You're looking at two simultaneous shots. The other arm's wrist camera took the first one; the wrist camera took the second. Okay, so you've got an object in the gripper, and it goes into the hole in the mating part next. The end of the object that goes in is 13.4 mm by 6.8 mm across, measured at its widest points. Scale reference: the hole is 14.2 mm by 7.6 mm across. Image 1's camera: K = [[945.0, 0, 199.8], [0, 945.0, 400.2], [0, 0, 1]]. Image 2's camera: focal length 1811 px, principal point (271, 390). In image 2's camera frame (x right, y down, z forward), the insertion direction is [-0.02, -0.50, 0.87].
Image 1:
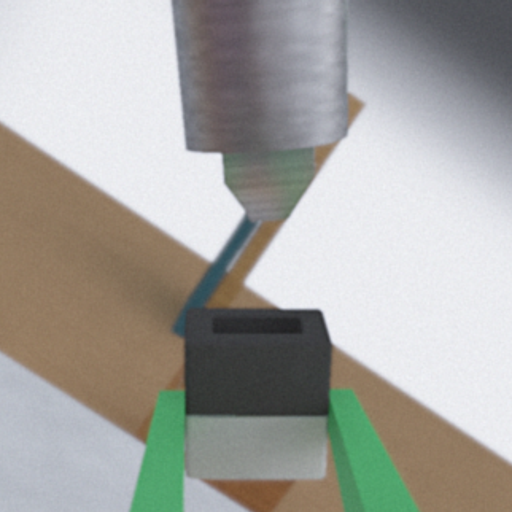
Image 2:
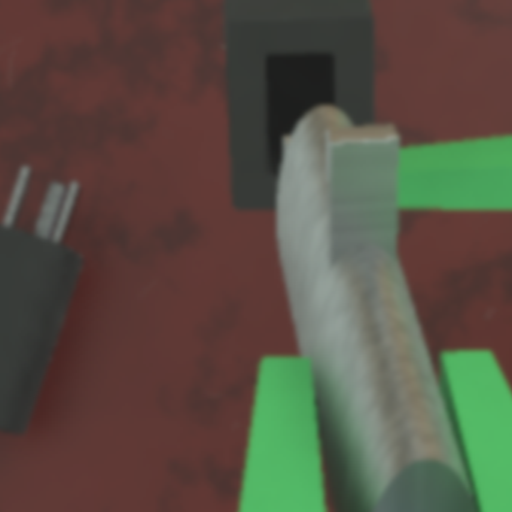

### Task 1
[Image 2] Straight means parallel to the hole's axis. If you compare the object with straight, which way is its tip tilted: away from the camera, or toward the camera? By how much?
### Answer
Toward the camera, 5 degrees
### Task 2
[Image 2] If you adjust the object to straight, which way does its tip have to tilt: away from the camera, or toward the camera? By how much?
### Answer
Away from the camera, 5 degrees
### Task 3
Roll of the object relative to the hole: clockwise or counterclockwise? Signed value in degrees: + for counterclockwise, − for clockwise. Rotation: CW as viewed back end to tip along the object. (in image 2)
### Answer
0
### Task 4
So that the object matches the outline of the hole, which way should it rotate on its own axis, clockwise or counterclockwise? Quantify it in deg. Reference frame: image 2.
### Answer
0°
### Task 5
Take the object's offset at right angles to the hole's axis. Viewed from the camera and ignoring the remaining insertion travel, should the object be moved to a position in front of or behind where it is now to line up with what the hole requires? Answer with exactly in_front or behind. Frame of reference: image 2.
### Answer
behind
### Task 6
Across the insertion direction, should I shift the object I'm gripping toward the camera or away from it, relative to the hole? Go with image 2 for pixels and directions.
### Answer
I should shift it away from the camera.
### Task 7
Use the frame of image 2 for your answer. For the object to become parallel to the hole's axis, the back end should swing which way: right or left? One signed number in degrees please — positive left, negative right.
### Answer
4
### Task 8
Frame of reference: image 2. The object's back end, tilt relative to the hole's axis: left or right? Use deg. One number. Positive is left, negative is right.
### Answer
-4
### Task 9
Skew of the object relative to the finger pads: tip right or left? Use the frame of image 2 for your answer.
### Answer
left
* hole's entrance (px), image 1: (256, 324)
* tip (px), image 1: (270, 217)
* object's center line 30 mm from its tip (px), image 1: (258, 4)
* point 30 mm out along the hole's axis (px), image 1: (261, 130)
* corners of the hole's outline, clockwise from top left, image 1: (211, 315), (299, 315), (303, 332), (211, 332)
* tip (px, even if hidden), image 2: (310, 162)
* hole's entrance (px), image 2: (301, 116)
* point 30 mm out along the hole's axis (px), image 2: (312, 230)
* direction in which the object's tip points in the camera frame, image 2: [-0.10, -0.57, 0.82]
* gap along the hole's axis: 17.3 mm
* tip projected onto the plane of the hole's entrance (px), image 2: (304, 101)
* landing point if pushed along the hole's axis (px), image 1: (267, 324)
